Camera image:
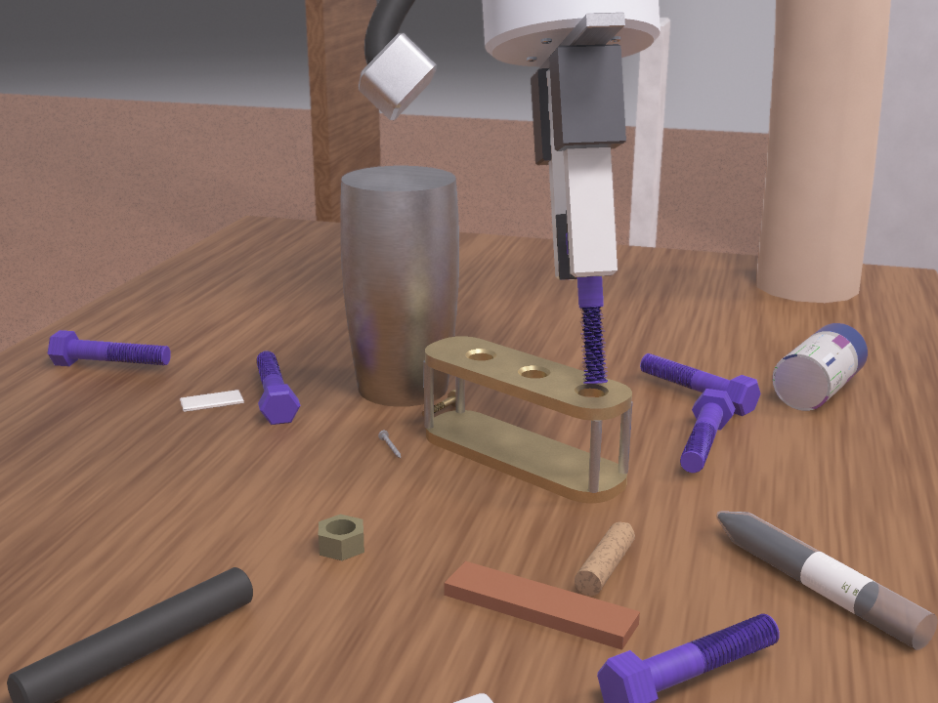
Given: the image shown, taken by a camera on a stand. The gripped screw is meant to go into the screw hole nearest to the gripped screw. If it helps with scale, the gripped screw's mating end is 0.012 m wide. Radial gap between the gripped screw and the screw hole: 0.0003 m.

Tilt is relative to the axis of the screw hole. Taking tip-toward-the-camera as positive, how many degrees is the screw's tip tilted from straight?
20 degrees

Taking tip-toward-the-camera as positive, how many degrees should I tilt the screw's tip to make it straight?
-20 degrees

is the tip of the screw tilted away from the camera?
no

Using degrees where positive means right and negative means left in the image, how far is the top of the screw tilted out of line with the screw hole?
-6°

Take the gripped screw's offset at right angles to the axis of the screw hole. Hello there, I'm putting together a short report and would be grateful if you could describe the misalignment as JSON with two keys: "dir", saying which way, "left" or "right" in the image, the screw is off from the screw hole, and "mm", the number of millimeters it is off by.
{"dir": "right", "mm": 1.7}

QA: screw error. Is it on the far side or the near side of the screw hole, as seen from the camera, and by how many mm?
Far side, 4.6 mm

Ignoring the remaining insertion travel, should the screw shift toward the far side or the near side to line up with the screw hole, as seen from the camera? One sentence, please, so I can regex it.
It should shift toward the near side.

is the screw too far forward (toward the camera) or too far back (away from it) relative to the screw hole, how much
too far back, 4.6 mm
